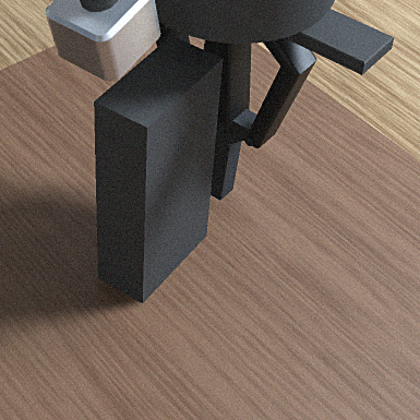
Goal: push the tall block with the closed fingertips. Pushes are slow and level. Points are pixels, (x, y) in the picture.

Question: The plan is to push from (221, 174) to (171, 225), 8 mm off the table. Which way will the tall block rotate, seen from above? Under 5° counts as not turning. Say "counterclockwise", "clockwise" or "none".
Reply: none
